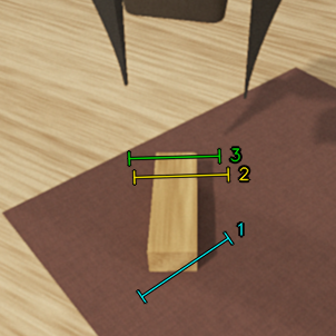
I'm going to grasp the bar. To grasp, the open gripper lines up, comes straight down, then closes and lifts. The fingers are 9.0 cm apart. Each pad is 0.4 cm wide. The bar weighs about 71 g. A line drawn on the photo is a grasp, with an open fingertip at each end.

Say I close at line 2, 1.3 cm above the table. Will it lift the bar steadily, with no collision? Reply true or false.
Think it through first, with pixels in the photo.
Open fingertips: (134, 177) and (228, 174)
Way in: clear.
The fingers overlap it by 1.2 cm from their tips.
Width at the pads: 3.9 cm
Once gripped, the pads press on it about 5° from head-on.
Weight: about 71 g
Center of mass: (174, 207), 4.1 cm horizontally from the middle of where it's gripped
The pads can hold that.
Answer: true
